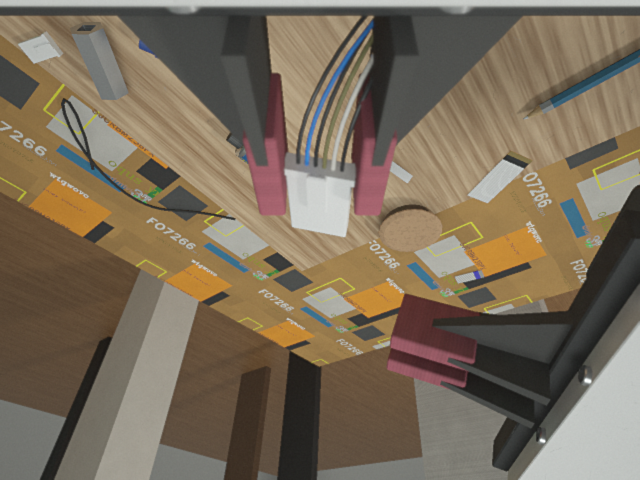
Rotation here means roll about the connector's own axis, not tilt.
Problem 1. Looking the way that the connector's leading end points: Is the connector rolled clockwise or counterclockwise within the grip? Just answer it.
Clockwise

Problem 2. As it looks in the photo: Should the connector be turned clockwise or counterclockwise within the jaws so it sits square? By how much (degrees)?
12.8° counterclockwise

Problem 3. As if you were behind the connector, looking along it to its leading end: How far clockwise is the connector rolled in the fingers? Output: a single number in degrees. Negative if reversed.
12.8

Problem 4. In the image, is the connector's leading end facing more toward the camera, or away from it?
Away
